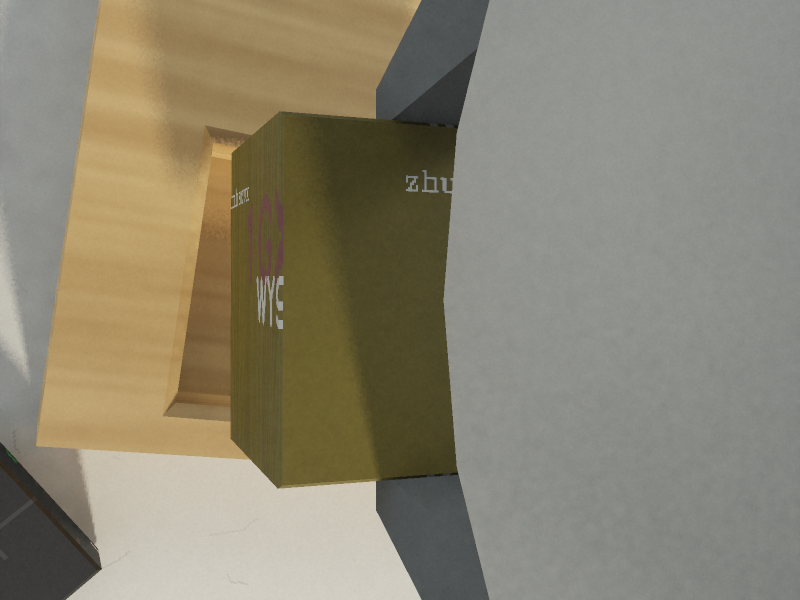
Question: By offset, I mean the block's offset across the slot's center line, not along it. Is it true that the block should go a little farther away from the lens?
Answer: No
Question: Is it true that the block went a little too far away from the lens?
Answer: Yes
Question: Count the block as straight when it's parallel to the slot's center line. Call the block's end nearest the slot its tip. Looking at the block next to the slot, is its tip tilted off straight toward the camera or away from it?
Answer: Its tip is tilted off away from the camera.
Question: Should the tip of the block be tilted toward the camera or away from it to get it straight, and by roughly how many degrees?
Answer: Toward the camera, 2°
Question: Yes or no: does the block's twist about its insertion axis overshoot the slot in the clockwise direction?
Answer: No
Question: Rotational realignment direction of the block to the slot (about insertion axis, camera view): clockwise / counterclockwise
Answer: clockwise
